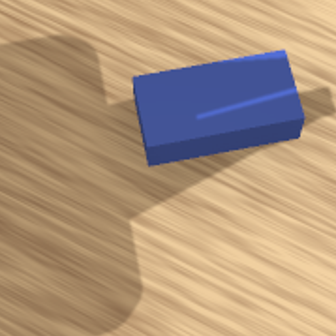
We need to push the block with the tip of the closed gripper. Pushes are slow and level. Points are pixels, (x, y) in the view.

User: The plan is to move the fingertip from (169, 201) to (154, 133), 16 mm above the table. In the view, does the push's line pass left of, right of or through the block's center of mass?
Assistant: Left of it

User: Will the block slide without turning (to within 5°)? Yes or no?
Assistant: No
